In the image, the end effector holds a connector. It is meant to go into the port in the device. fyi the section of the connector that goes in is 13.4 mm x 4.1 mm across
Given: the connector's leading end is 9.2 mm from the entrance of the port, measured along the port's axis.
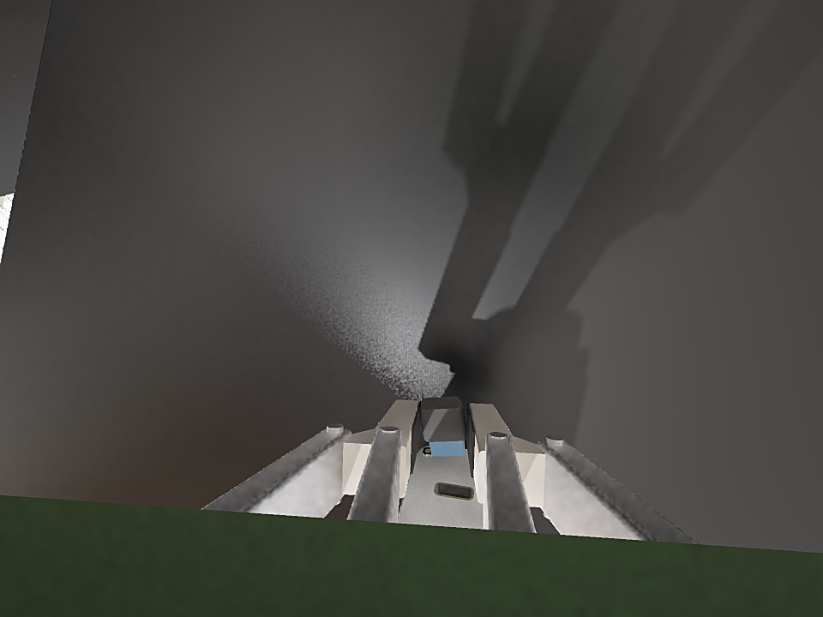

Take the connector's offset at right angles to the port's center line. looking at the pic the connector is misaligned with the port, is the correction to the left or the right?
to the right
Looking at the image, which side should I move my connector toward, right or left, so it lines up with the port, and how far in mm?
Right, 2 mm
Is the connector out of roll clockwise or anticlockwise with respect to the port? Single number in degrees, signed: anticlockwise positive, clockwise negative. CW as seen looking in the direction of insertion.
8
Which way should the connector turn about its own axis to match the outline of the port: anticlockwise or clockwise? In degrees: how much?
Clockwise, 8°
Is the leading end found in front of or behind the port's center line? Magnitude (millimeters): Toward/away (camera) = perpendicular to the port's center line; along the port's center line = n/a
Behind, 11 mm
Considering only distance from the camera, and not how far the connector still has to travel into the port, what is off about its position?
It is too far from the camera
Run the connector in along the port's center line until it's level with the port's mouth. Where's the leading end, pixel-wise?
(448, 467)
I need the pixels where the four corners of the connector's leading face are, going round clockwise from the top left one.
(431, 448), (465, 447), (465, 455), (431, 456)
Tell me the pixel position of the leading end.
(448, 452)
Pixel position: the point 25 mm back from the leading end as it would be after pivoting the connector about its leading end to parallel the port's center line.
(447, 404)
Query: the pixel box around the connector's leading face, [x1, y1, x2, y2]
[431, 447, 465, 456]
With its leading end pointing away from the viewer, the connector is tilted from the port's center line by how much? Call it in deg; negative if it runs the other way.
5
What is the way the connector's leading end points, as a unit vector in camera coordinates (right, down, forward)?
[0.15, 0.80, 0.58]
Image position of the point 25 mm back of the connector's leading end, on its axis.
(441, 409)
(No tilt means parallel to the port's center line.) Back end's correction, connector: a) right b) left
a
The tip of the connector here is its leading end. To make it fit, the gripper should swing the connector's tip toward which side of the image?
Left
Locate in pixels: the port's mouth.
(453, 491)
